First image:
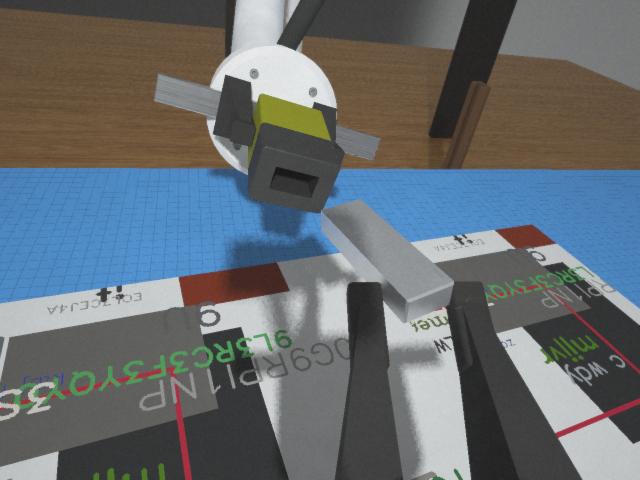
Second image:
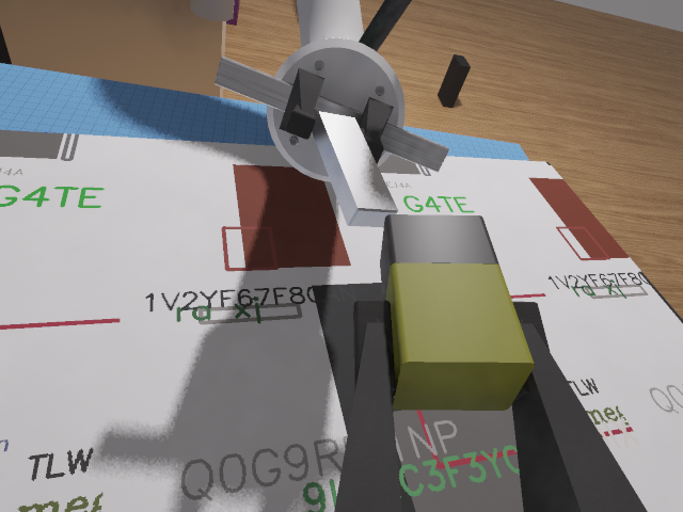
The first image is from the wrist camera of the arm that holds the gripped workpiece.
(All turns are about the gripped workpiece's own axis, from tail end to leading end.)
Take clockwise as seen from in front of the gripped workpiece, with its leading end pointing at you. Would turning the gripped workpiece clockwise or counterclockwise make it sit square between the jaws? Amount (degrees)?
Counterclockwise, 2 degrees
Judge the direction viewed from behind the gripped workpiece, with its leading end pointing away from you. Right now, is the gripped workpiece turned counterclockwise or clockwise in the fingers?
Counterclockwise
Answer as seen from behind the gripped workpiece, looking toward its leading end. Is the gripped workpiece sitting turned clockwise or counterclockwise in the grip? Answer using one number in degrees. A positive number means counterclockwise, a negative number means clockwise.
2
